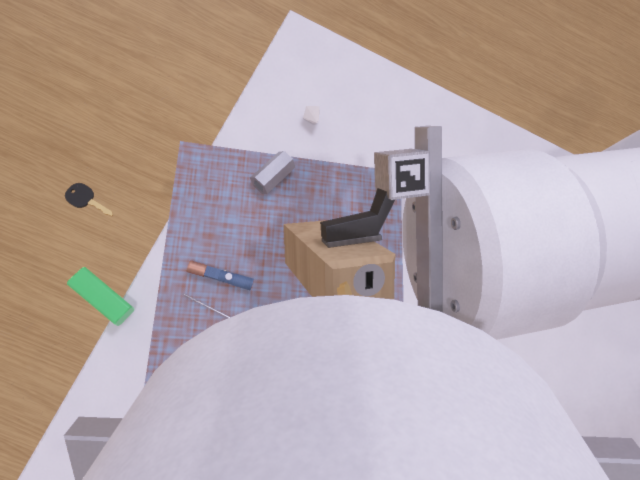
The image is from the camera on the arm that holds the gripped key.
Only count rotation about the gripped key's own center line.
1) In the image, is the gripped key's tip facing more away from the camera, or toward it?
Away
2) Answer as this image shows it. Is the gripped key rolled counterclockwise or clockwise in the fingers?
Counterclockwise
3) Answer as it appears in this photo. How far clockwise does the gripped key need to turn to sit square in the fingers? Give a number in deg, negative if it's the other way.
28
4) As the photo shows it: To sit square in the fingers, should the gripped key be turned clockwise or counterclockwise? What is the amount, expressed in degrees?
Clockwise, 28°
